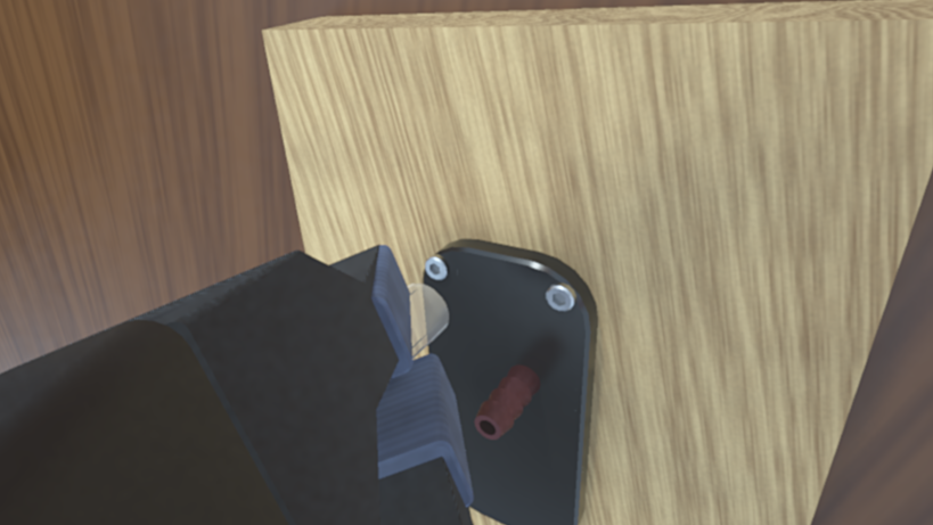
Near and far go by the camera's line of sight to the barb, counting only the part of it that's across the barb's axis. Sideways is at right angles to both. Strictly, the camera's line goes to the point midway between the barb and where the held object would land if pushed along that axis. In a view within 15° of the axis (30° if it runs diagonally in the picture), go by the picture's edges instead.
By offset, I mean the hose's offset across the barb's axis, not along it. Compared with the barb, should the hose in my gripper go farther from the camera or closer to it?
It should go farther from the camera.

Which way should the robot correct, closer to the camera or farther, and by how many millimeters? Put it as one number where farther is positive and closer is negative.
+13.2 mm

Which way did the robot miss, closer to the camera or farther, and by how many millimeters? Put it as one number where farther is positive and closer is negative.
-13.2 mm

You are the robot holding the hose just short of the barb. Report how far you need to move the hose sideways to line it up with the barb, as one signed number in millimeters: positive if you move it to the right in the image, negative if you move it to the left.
+23.8 mm

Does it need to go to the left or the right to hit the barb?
right

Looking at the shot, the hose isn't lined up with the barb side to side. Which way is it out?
Left
